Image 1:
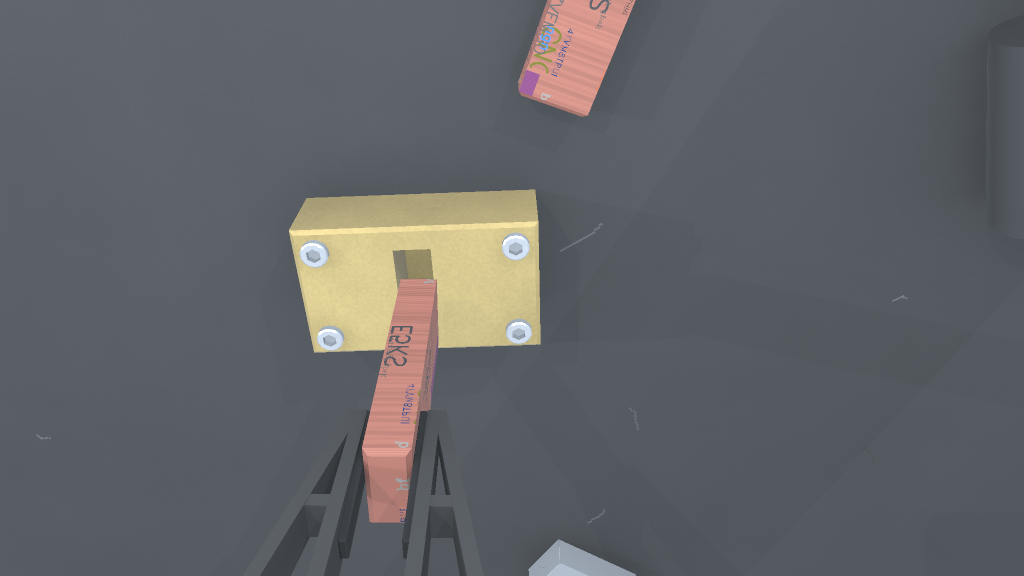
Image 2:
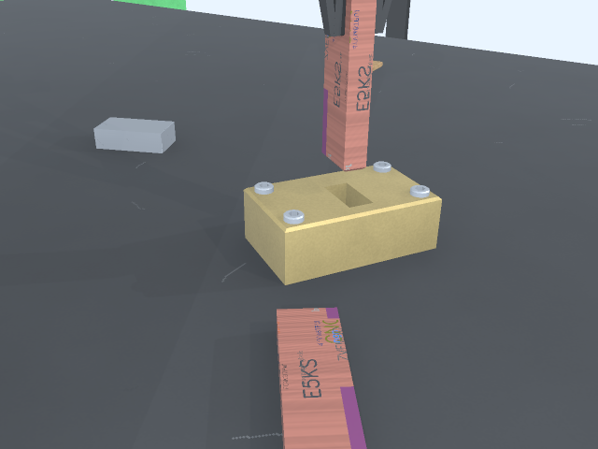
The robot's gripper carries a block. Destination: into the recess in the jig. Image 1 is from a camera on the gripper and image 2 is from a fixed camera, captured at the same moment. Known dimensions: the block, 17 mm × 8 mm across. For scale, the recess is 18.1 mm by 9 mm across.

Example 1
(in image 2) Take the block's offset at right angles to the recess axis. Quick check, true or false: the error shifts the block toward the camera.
True

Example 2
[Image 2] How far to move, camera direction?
1.2 mm away from the camera.

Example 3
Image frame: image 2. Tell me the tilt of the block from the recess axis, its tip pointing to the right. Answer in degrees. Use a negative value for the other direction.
0

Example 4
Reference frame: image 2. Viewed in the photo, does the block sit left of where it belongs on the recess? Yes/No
Yes

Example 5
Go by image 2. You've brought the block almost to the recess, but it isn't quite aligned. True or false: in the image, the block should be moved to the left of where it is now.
False

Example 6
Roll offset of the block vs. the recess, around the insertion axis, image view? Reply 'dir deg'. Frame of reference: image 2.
cw 3

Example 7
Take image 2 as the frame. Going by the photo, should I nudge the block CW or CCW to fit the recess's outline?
Nudge it 3° CCW.
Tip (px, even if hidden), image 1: (420, 309)
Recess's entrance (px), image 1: (415, 282)
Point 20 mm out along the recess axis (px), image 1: (406, 328)
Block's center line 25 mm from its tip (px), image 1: (409, 375)
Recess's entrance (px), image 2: (348, 194)
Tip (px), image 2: (343, 162)
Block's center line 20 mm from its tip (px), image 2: (346, 103)
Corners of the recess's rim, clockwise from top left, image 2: (324, 187), (346, 182), (373, 202), (349, 207)
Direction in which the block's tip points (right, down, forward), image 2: [-0.01, 0.89, 0.46]
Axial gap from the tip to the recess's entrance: 12.2 mm
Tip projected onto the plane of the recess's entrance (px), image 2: (341, 195)
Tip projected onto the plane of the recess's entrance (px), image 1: (425, 282)

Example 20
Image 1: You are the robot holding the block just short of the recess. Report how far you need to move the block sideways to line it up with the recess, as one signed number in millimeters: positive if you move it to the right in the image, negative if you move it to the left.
-2.4 mm

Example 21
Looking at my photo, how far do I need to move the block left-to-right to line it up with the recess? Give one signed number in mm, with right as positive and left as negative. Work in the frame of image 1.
-2.4 mm
